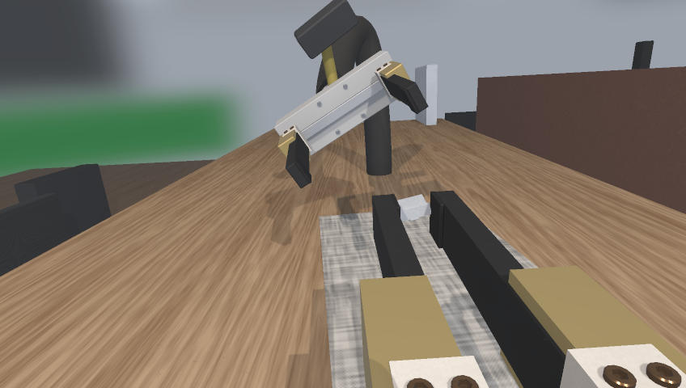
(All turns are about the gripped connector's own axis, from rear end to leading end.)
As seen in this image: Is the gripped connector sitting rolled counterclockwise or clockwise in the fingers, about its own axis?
Counterclockwise

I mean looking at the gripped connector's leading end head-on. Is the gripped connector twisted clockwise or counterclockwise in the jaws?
Clockwise
